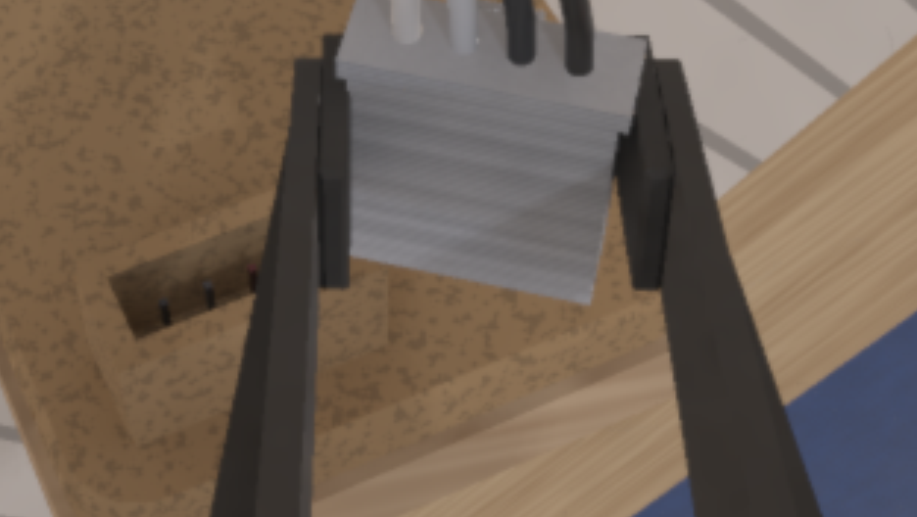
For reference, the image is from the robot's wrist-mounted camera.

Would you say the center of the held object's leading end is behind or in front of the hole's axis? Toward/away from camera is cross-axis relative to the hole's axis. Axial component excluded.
in front
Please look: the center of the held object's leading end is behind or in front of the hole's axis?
in front
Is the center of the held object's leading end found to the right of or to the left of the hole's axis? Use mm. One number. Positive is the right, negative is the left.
21.0
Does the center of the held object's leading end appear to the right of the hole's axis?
yes
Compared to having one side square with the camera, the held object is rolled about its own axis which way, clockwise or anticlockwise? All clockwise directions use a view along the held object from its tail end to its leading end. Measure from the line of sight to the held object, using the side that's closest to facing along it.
clockwise
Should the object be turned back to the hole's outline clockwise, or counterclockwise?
counterclockwise
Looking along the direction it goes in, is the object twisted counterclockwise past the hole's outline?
No.
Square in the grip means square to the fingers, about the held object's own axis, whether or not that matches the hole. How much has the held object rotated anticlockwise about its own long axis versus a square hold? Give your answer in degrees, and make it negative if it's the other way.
-14
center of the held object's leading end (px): (477, 248)
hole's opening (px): (229, 266)
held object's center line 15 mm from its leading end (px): (485, 138)
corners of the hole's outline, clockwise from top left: (106, 277), (318, 196), (350, 256), (135, 340)
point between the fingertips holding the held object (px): (483, 90)
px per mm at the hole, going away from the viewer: 9.6
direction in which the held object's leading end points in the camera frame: [-0.02, 0.61, 0.79]
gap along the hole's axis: 10.5 mm
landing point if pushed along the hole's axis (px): (473, 316)
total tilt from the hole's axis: 0°
